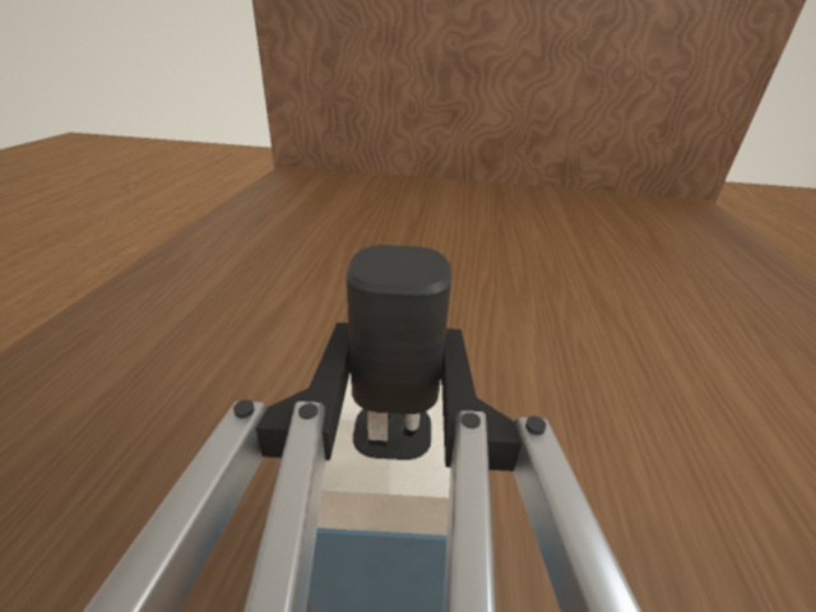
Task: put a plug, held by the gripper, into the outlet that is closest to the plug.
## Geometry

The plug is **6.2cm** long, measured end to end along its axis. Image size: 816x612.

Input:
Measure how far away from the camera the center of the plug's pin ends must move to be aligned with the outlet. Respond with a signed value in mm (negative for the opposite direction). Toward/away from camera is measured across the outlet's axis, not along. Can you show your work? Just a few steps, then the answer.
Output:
Lower end at [394, 424], outlet at [392, 429]
Gap along the axis ≈ 8.3 mm
Pushed straight in, it lands at [394, 440]
Its miss has a component of 11.4 px nearer to the camera
Scale that way ≈ 2.23 px/mm
Offset = 11.4 / 2.23 = 5.1 mm
Answer: 5.1
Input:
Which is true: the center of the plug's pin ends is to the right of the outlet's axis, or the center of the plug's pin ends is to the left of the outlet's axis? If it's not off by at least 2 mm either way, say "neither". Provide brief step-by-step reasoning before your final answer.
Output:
Lower end at [394, 424], outlet at [392, 429]
Gap along the axis ≈ 8.3 mm
Pushed straight in, it lands at [394, 440]
Its miss has a component of 1.6 px to the right
Scale that way ≈ 2.78 px/mm
Offset = 1.6 / 2.78 = 0.6 mm
Answer: neither
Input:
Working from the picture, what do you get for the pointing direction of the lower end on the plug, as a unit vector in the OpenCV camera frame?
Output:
[-0.04, 0.84, 0.54]
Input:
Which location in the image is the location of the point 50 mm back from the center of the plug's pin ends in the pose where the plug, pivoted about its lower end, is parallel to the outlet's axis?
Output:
[398, 302]
